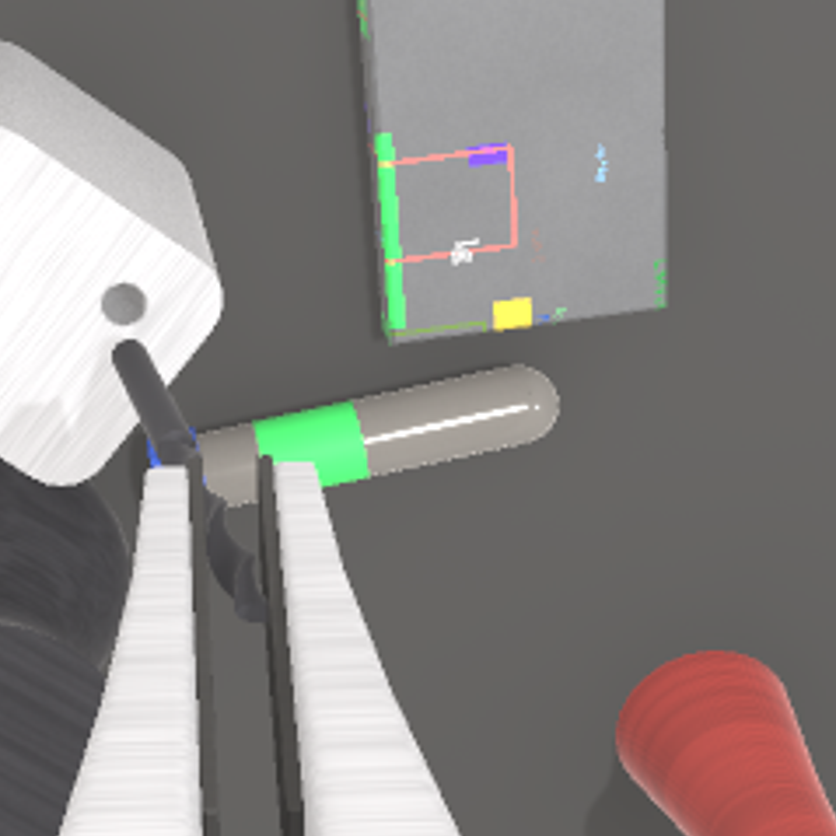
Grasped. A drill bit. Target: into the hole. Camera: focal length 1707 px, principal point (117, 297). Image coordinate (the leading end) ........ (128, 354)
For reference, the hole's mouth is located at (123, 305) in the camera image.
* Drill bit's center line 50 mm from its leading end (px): (242, 579)
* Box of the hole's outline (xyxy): [101, 284, 146, 326]
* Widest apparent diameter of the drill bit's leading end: 36 px
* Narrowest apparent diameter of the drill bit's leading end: 33 px
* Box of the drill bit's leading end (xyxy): [110, 337, 146, 371]
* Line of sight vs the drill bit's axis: 24.2 degrees
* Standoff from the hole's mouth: 4 mm
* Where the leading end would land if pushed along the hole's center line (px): (126, 339)
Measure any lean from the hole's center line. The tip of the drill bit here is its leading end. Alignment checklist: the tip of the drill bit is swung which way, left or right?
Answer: left
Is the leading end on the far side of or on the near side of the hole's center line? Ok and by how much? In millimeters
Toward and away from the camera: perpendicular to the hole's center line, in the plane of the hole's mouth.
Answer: Far side, 4 mm
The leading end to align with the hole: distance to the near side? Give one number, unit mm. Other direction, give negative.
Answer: 4
